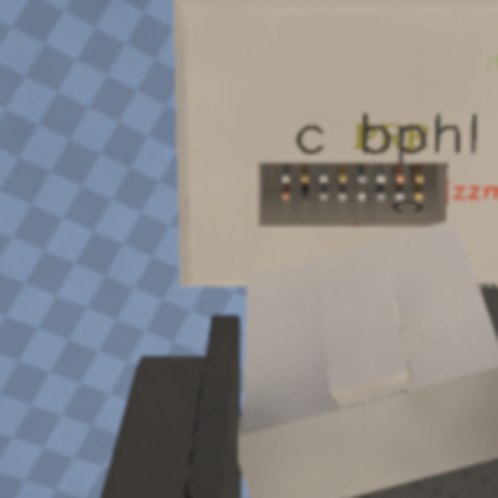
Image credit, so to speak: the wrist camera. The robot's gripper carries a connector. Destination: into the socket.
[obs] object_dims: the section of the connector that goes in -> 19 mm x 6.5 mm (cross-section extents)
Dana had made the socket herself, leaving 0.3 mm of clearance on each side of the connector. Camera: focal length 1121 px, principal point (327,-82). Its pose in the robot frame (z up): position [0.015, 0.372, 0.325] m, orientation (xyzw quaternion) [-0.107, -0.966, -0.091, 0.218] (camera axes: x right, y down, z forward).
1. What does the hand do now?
Tilt the connector's back end 2° left, pivoting on its leading end. Turn it 15° clockwise, as seen from its back end. Then push it straight in.
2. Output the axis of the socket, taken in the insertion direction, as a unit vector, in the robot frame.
[-0.43, 0.01, -0.90]
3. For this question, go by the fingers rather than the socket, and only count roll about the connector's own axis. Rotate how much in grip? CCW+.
-15°
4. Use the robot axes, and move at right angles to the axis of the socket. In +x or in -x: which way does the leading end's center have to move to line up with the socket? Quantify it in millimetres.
0.0 mm
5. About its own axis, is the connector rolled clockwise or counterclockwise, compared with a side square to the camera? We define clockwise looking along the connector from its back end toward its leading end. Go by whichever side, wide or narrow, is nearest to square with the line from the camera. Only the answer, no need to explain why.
Counterclockwise
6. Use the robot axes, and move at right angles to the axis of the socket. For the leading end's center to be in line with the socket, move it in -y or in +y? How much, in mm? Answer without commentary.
-y, 0.1 mm
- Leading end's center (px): (360,277)
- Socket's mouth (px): (353,194)
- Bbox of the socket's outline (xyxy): [258, 162, 448, 226]
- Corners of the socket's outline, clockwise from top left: (258,162), (448,162), (446,226), (258,226)
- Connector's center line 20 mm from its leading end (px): (382,423)
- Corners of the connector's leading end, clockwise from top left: (247,273), (454,217), (471,281), (267,336)
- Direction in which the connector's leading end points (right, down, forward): [-0.05, -0.21, 0.98]
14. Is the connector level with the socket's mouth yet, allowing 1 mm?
No
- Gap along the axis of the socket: 16.3 mm
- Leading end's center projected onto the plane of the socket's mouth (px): (353,195)
